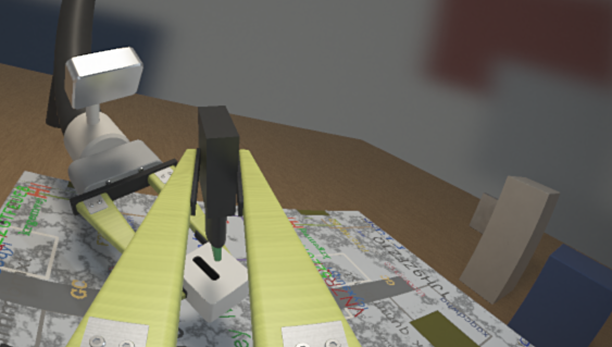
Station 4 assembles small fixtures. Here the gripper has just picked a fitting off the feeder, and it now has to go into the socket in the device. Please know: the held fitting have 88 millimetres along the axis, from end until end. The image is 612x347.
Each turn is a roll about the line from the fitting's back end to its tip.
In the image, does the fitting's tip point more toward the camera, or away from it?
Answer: away
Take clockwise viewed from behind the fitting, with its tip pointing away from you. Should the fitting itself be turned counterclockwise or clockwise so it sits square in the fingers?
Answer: clockwise
